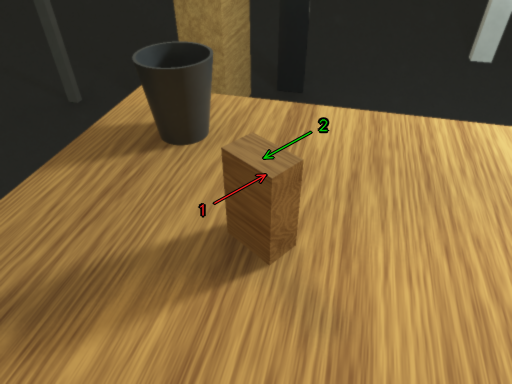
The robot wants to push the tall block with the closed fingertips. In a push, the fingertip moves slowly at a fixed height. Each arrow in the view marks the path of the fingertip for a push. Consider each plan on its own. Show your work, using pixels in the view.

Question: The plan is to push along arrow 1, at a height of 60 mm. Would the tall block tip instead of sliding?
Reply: Center of mass: (261, 200)
Path: (214, 203) to (265, 175)
The push is 60 mm up, and the edge of the base is 14 mm past the center of mass.
Tipping takes table friction over about 0.2, and most tables have more.
Answer: Yes.

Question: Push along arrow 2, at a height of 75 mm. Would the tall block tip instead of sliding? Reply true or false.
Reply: Center of mass: (261, 200)
Path: (311, 132) to (264, 158)
The push is 75 mm up, and the edge of the base is 14 mm past the center of mass.
Tipping takes table friction over about 0.2, and most tables have more.
Answer: true
